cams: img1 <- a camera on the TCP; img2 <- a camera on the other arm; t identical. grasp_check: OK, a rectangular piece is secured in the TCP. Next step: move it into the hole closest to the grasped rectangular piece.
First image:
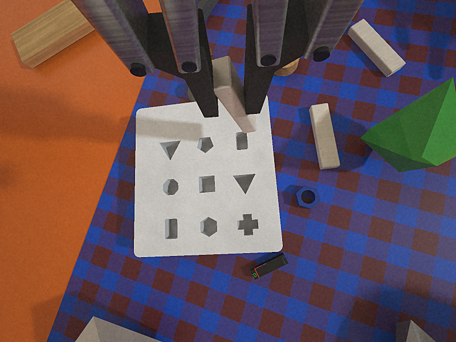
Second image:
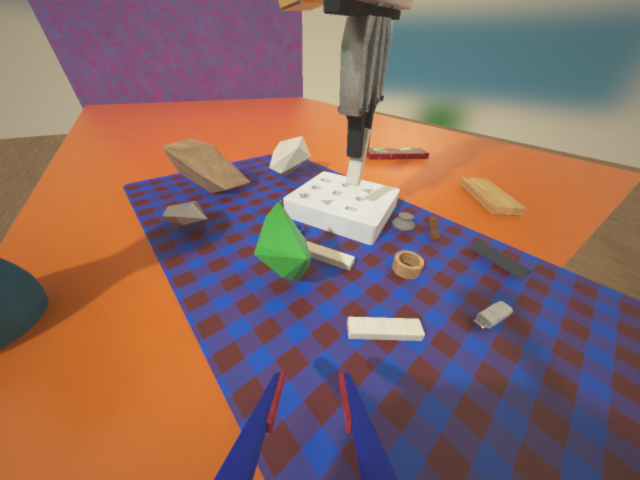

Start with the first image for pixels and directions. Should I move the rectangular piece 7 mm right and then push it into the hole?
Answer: No. That move goes the wrong way. Swing the rectangular piece's upper end 10° right, pivoting on its leading end. Move the rectangular piece 7 mm left. Then guide it straight in.
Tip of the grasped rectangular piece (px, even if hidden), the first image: (249, 122)
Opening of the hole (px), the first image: (241, 140)
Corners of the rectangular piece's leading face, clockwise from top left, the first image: (242, 113), (254, 111), (256, 130), (244, 132)
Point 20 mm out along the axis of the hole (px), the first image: (239, 131)
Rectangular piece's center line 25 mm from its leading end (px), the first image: (238, 103)
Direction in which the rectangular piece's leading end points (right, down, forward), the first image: [0.31, 0.16, 0.94]
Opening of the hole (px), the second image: (351, 208)
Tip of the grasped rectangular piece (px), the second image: (352, 183)
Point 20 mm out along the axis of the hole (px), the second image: (353, 192)
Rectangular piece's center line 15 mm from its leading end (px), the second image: (355, 169)
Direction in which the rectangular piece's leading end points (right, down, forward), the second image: [-0.12, 0.87, 0.47]
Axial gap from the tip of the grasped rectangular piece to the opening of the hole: 33 mm
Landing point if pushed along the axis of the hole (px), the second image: (349, 211)
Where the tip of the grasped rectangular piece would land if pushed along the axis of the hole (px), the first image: (251, 139)

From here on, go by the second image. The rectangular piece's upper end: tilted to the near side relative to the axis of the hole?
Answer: No

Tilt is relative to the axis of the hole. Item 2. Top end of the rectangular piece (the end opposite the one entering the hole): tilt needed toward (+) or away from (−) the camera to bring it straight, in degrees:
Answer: 9°
